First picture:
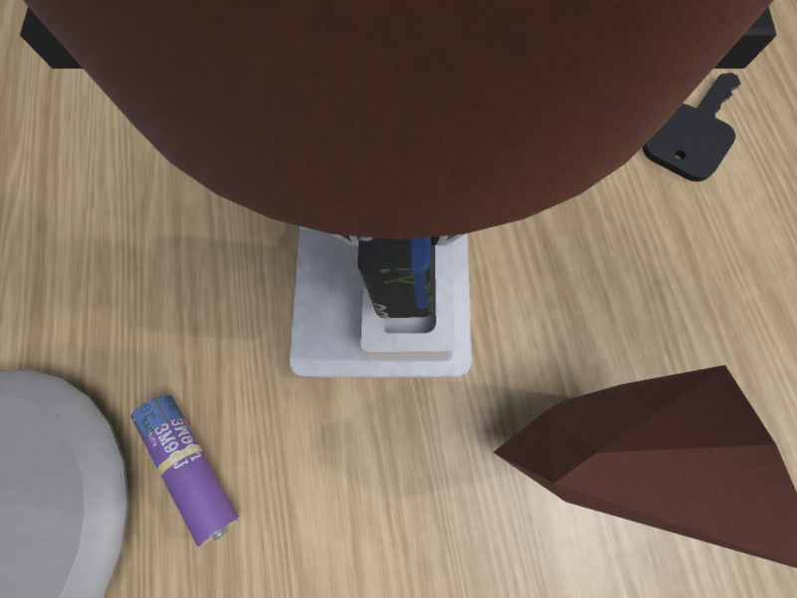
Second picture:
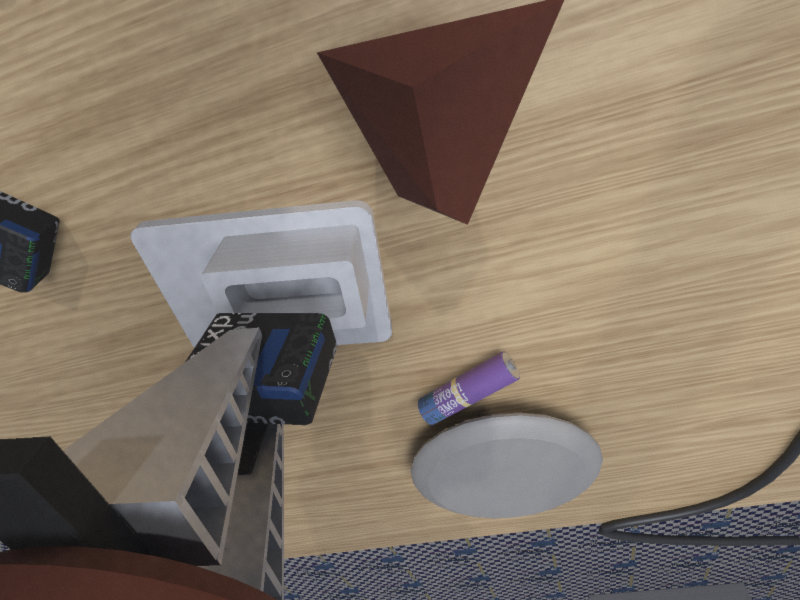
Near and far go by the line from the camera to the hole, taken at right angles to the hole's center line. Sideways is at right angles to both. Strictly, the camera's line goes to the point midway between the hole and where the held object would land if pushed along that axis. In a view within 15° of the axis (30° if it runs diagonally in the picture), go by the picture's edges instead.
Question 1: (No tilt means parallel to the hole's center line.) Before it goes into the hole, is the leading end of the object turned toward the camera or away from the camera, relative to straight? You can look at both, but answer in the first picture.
toward
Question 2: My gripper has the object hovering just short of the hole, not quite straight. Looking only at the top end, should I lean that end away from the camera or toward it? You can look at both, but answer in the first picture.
Toward the camera.
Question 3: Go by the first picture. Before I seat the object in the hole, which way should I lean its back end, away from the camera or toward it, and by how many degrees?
Toward the camera, by 7 degrees.
